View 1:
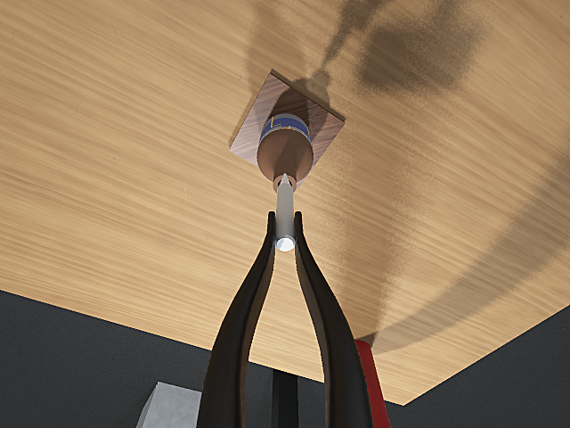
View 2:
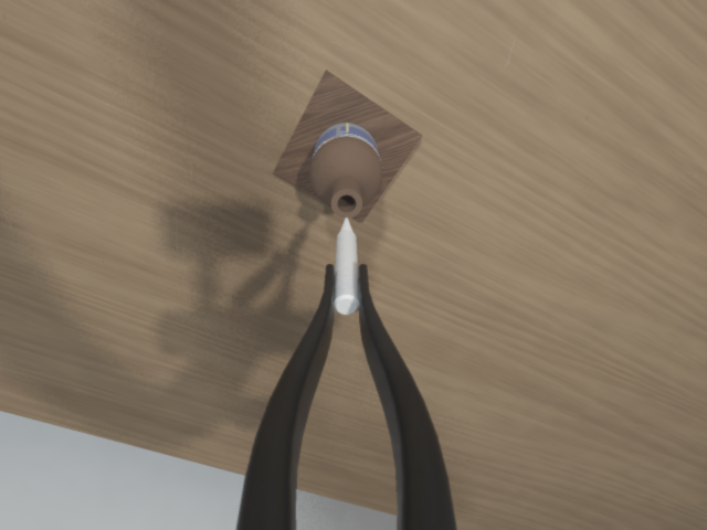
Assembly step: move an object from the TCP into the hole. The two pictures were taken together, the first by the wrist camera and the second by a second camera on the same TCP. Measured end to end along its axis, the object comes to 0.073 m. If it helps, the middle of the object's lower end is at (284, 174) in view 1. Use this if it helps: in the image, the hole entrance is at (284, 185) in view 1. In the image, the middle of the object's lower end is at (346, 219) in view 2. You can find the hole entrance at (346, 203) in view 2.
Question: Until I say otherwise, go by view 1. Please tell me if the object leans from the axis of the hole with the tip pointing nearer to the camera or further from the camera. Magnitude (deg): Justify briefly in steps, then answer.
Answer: If it were straight, the object would be seen about 26° from end-on
It's seen about 25° from end-on
Its back end leans 26 - 25 = 1° nearer to the camera, so its tip points further from the camera
So: Further, 1°
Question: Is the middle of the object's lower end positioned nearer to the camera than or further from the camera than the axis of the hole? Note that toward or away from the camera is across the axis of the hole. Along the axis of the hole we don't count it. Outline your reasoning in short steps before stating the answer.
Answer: View 1: tip at (284, 174), hole at (284, 185)
View 2: tip at (346, 219), hole at (346, 203)
Let g be the gap along the axis, d the offset away from view 1's camera, and s the offset to the right in view 1
s ≈ 0.0 mm
In view 1 it looks -7.3 mm out along the axis: 0.48 g + 0.88 d = -7.3
In view 2 it looks 7.9 mm out along the axis: 0.37 g - 0.93 d - 0.03 s = 7.9
Solving: g = 0.2 mm, d = -8.4 mm
So: Nearer
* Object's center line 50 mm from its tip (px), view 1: (284, 216)
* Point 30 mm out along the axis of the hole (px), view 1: (284, 210)
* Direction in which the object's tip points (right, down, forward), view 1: [0.00, -0.54, 0.84]
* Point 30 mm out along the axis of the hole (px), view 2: (347, 229)
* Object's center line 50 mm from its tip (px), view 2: (346, 271)
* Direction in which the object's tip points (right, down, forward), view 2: [0.00, -0.54, 0.84]
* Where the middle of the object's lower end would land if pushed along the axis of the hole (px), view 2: (346, 219)
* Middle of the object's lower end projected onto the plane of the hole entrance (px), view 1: (284, 174)
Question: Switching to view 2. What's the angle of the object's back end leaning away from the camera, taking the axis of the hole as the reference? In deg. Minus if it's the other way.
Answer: 1
